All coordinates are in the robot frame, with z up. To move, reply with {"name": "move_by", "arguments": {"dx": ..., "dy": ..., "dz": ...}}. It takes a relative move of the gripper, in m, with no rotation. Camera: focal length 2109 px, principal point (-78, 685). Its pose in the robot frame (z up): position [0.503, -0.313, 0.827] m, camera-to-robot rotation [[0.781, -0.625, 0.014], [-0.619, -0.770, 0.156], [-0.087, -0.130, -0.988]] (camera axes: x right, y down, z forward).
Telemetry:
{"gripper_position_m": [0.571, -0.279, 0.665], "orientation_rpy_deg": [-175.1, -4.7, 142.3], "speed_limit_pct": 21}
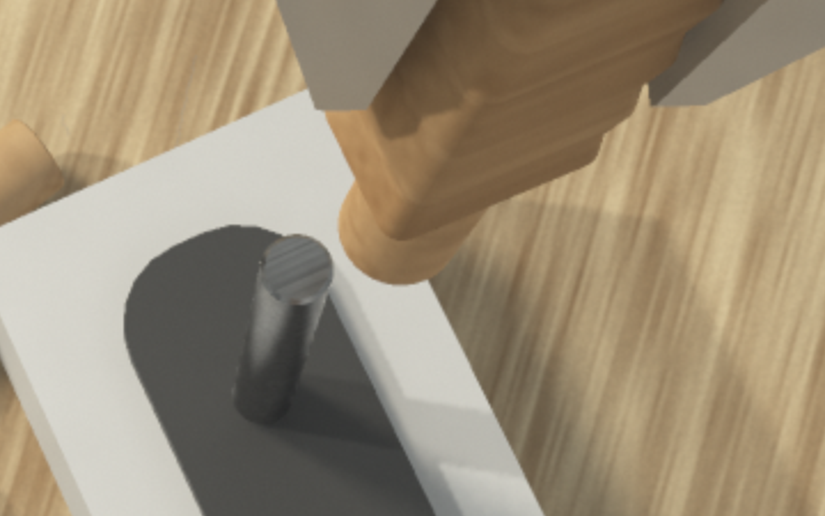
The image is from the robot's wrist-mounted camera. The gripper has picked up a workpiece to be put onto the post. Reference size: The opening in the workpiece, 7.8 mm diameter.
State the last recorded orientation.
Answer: [-175.1, -4.7, 142.3]
